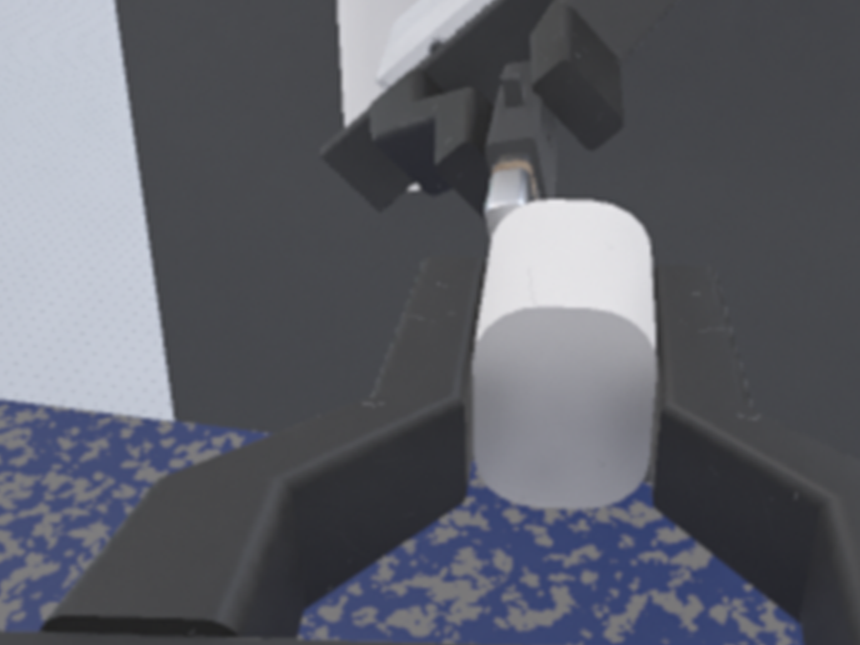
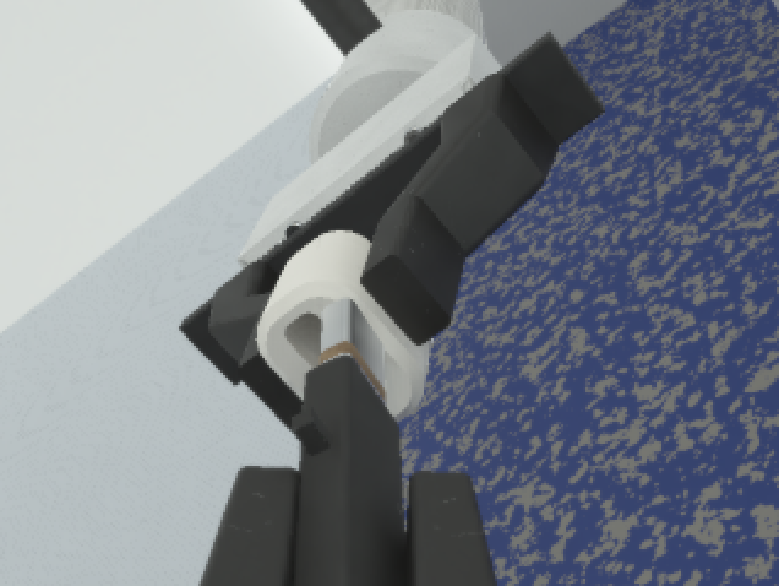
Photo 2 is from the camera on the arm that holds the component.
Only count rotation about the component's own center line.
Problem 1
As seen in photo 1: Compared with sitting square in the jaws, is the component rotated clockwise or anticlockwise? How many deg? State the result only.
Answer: Clockwise, 31 degrees
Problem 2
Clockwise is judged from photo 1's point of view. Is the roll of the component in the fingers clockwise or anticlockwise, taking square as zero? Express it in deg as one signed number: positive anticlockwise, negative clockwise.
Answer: -31
